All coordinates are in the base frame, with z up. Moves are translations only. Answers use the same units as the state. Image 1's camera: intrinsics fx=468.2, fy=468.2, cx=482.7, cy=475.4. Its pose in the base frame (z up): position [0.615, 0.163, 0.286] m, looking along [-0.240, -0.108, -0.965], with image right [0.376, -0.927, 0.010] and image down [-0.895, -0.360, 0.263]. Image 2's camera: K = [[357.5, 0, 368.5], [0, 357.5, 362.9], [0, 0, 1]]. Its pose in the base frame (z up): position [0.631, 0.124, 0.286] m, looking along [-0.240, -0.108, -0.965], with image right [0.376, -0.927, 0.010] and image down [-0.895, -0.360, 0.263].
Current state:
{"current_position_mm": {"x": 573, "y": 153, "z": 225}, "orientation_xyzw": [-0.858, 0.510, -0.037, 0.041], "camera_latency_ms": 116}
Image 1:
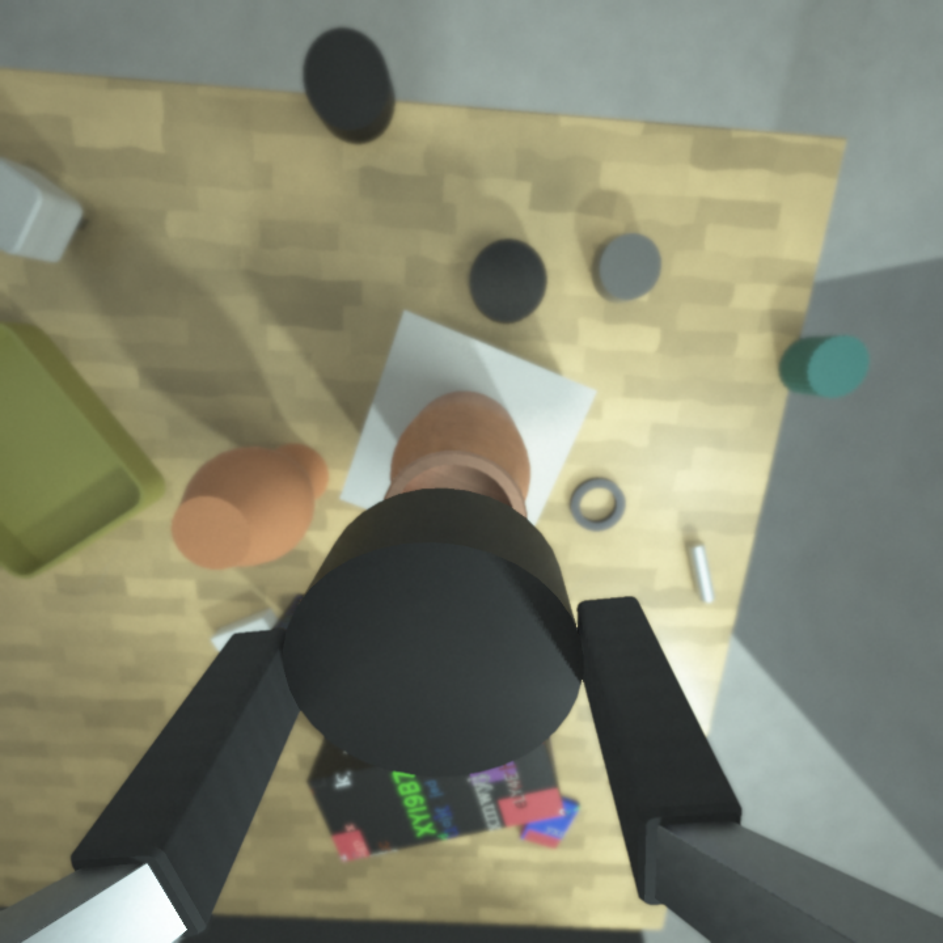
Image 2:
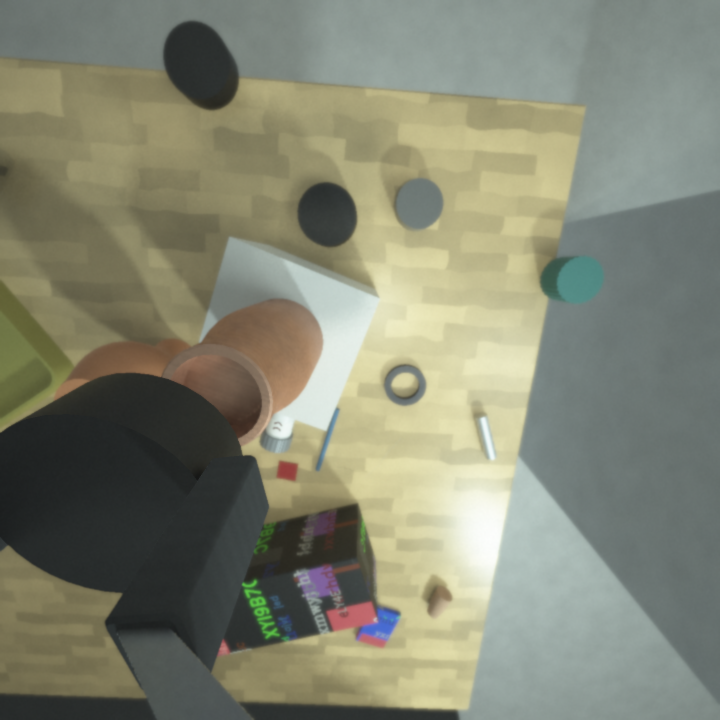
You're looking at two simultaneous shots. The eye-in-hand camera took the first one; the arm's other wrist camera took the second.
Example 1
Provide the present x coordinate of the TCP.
573 mm
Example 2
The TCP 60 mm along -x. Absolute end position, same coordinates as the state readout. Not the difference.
{"x": 513, "y": 153, "z": 225}
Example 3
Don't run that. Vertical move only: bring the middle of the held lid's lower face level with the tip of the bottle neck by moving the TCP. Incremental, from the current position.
{"x": 0, "y": 0, "z": -35}
